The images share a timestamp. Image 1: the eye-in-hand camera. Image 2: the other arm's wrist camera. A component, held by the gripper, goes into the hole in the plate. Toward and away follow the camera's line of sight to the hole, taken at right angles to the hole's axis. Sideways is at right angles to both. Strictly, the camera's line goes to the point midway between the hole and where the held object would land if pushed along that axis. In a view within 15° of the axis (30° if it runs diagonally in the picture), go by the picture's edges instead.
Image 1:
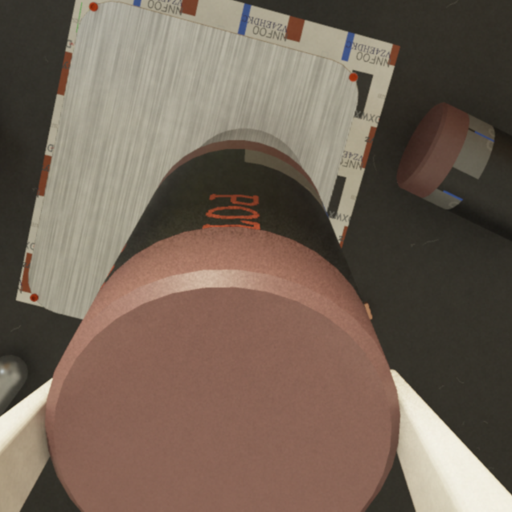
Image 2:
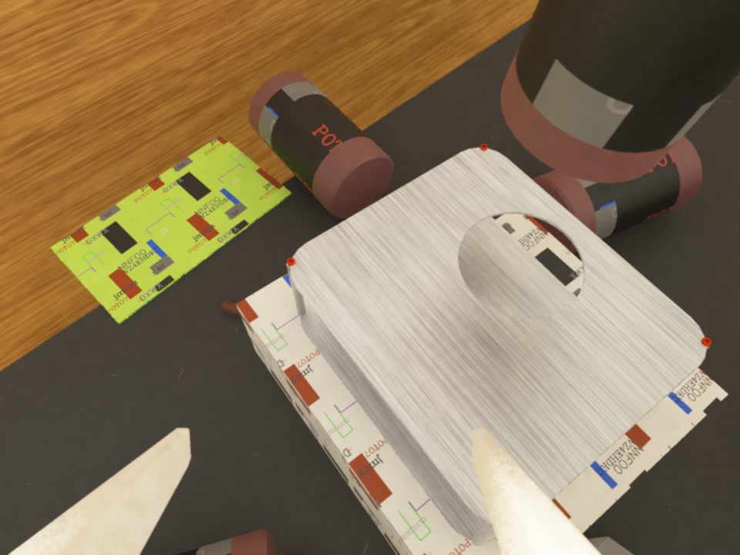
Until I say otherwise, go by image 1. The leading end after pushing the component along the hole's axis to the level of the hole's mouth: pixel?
(247, 188)
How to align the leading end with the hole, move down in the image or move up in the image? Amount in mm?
down, 1 mm
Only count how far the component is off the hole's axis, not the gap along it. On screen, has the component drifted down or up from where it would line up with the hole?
Up
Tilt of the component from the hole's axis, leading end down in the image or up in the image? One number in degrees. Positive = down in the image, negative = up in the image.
-7
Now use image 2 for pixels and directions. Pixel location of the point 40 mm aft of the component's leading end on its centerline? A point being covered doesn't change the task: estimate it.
(645, 17)
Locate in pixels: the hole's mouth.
(521, 262)
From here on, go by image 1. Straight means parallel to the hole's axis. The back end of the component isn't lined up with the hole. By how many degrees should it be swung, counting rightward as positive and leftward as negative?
-2°
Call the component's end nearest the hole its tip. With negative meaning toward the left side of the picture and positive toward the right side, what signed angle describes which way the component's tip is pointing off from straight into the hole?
-2°
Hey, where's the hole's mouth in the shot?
(244, 191)
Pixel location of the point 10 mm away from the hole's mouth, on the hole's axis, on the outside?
(243, 194)
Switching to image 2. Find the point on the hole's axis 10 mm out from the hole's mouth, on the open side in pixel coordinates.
(526, 250)
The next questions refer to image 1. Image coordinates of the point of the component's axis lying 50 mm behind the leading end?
(233, 285)
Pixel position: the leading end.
(237, 224)
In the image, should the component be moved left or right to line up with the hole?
Left
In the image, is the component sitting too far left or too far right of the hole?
Right
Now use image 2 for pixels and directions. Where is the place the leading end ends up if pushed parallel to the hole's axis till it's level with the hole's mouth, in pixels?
(520, 258)
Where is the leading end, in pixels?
(581, 117)
